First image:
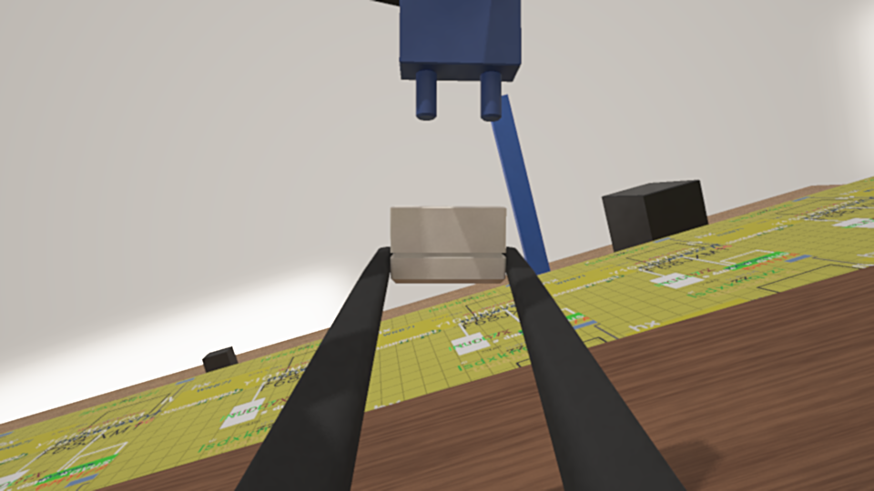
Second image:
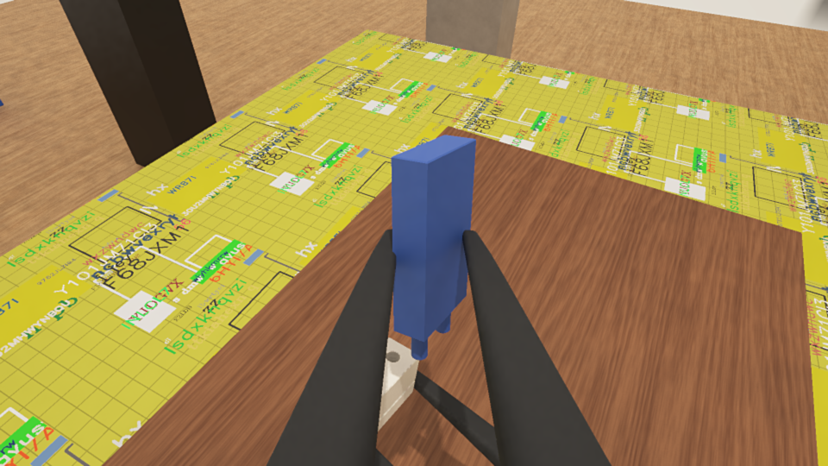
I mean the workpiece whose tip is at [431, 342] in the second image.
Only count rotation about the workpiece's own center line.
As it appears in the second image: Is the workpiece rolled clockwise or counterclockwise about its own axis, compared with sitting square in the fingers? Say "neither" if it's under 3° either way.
clockwise
